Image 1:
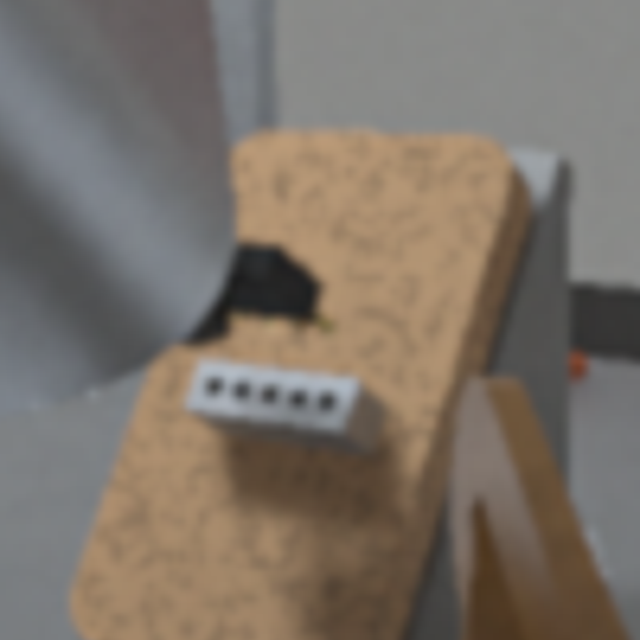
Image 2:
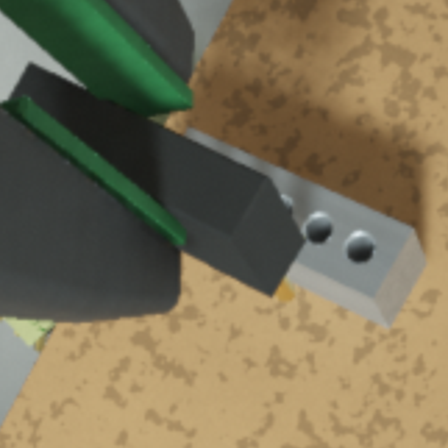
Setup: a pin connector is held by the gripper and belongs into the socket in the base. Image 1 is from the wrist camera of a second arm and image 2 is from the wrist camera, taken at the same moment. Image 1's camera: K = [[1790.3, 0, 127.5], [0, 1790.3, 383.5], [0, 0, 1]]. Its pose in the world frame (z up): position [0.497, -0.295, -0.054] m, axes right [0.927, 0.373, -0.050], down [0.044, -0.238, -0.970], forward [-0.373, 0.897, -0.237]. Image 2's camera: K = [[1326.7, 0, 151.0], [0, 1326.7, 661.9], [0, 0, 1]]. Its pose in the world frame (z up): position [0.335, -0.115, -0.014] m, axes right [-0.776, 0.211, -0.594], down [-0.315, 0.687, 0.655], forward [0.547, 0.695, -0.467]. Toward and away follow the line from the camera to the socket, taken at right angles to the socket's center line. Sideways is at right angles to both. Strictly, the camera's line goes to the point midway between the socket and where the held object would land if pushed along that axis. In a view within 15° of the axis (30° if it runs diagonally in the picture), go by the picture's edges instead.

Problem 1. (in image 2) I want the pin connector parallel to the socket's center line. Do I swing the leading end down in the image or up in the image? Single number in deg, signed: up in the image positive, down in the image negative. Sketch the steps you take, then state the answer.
Leading end at (204, 250)
20 mm back along its center line: (138, 162)
If it were straight, that would be at (137, 167)
The difference has a component of 4.7 px up in the image
At about 10.96 px/mm, that's 4.7 / 10.96 = 0.4 mm
Its rear end leans asin(0.4 / 20) = 1° that way, so its leading end points down in the image
=> 1
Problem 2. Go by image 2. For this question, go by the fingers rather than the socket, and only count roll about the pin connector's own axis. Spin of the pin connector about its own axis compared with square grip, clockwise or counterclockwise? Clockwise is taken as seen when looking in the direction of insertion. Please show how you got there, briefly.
Across its leading end, its midline runs from (199, 259) to (209, 242)
Square in the fingers, that would run from (203, 259) to (205, 241)
So it's rolled about 29° clockwise
=> clockwise
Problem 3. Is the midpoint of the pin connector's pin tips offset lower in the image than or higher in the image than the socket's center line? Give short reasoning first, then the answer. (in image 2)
Leading end at (204, 250), socket at (278, 210)
Gap along the axis ≈ 7.5 mm
Pushed straight in, it lands at (225, 276)
Its miss has a component of 58.6 px down in the image
Scale that way ≈ 9.06 px/mm
Offset = 58.6 / 9.06 = 6.5 mm
=> lower
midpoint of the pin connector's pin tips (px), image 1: (272, 321)
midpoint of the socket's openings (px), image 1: (268, 394)
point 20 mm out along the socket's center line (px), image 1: (201, 338)
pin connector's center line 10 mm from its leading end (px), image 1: (238, 293)
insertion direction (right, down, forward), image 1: [0.53, 0.40, 0.75]
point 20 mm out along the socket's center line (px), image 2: (225, 124)
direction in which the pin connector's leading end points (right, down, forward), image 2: [0.33, 0.10, 0.94]
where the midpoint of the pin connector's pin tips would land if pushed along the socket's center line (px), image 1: (295, 343)
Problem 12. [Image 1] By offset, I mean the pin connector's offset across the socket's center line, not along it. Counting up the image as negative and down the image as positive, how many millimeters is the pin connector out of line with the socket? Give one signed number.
-8.4 mm
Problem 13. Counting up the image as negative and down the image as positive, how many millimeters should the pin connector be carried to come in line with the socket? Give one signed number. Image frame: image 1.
+8.4 mm
